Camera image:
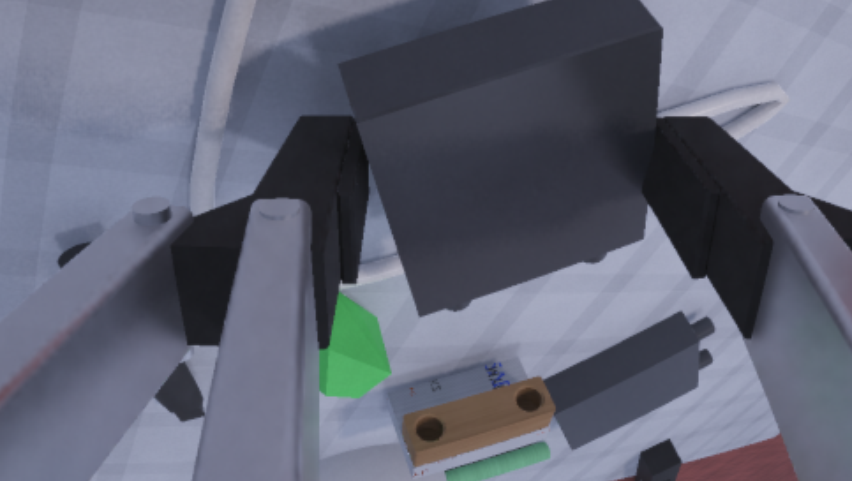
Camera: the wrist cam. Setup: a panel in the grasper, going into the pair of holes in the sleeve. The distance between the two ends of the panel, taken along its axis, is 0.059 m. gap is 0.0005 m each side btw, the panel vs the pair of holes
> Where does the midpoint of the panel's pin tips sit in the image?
x=524, y=275

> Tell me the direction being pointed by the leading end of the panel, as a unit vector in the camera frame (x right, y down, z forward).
[0.16, 0.66, 0.73]

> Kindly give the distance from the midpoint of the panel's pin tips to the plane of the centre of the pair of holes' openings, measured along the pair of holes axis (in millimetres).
64.6

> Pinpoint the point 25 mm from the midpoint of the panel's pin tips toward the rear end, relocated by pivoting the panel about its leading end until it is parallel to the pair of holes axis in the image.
x=545, y=188

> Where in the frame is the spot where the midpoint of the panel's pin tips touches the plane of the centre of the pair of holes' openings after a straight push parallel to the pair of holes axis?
x=487, y=419

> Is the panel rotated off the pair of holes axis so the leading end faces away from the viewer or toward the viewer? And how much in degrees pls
6° away

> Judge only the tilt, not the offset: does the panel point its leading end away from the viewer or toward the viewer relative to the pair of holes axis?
Away

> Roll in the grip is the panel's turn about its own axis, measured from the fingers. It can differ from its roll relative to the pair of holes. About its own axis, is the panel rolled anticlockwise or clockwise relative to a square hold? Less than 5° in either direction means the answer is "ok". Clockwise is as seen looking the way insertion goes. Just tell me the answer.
Anticlockwise

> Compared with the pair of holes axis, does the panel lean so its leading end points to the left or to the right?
Right

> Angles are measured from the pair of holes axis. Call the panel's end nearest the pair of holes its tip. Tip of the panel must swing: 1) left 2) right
1

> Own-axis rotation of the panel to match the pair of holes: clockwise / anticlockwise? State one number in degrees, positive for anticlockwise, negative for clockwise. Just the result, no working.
3

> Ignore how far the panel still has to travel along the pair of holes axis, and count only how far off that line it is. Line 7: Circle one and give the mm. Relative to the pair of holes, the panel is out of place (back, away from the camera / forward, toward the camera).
Forward, toward the camera, 1.4 mm

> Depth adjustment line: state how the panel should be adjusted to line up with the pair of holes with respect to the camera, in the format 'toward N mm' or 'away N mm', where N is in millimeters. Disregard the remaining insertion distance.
away 1.4 mm

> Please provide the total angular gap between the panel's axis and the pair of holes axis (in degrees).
12
